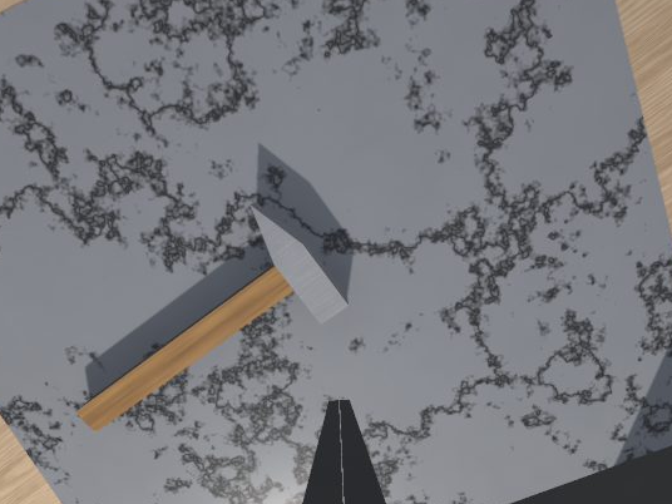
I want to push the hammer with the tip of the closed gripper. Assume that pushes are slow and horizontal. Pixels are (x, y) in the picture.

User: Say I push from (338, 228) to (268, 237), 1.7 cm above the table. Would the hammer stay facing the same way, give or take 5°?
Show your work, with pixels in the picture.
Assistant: In the picture, it goes mostly left.
The center of mass is at (288, 278).
The push's line passes above the center of mass.
Pushing left, above the center of mass, turns it counterclockwise.
Answer: No.
